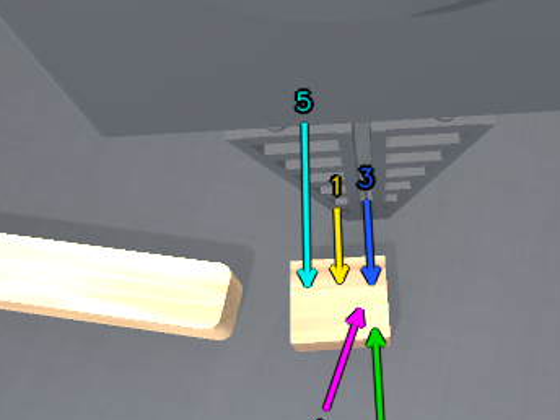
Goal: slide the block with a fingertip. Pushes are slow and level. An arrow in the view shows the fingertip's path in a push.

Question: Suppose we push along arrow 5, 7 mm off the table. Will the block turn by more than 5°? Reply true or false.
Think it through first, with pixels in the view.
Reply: The push goes from [304, 124] to [307, 284].
In the view, it goes mostly down.
The center of mass is at [340, 303].
The push's line passes left of the center of mass.
Pushing down, left of the center of mass, turns it counterclockwise.
Answer: true
